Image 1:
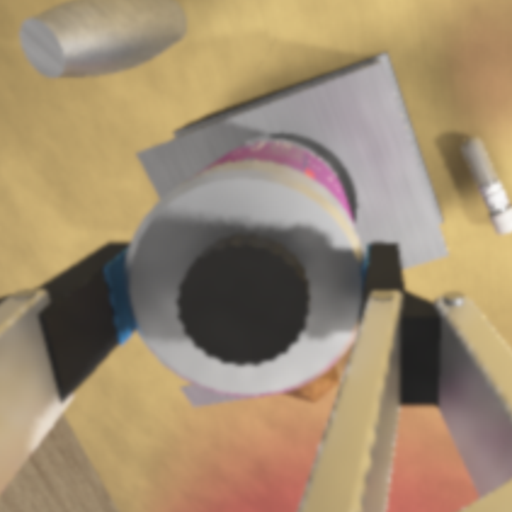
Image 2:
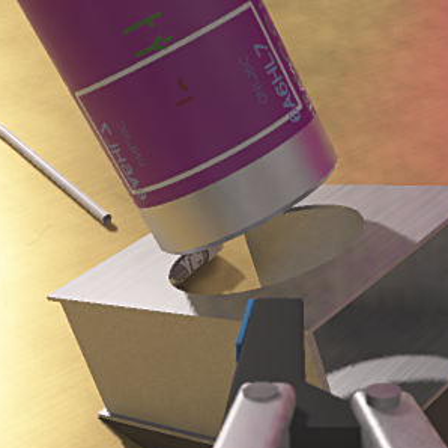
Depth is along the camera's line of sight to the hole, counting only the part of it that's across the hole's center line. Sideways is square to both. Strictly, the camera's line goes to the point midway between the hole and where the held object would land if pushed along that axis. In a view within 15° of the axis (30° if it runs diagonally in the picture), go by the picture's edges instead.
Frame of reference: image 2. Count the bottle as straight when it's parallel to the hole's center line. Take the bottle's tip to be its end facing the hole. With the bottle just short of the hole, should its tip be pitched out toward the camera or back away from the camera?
Back away from the camera

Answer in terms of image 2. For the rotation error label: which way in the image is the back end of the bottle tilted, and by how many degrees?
Left, 10°

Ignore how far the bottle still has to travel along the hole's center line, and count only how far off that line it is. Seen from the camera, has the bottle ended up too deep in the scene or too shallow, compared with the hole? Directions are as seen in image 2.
Too shallow
